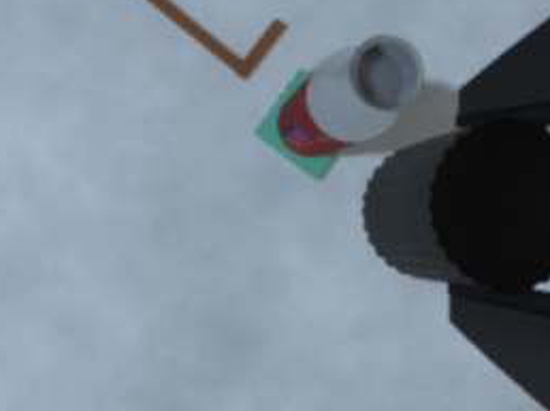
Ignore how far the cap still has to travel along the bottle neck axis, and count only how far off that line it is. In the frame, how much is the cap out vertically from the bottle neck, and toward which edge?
30.6 mm, toward the bottom edge
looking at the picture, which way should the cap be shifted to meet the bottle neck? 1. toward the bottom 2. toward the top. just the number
2
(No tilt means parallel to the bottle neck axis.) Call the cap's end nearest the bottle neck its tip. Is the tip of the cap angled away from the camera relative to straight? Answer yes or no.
no
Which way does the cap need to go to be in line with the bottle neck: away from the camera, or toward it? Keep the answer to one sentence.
It needs to go away from the camera.
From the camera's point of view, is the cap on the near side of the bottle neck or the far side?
The near side.
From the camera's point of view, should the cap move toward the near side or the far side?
Toward the far side.
